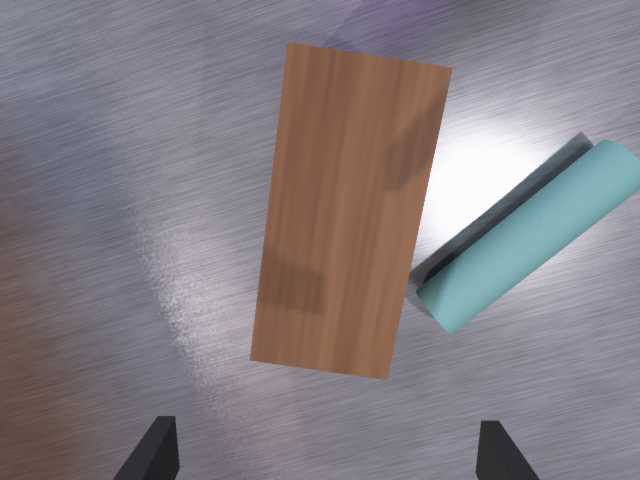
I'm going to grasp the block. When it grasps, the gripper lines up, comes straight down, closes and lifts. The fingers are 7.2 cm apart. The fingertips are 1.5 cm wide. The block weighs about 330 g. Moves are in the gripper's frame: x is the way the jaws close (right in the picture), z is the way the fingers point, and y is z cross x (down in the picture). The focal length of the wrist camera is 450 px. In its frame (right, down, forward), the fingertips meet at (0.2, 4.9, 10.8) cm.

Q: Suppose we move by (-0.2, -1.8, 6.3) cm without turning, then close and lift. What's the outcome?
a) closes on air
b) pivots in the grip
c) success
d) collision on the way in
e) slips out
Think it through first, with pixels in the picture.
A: Open fingertips: (225, 283) and (422, 284)
Their height above the table: 8.9 cm
Way in: clear.
Between the pads: nothing. They close 1.0 cm short of it.
Answer: a
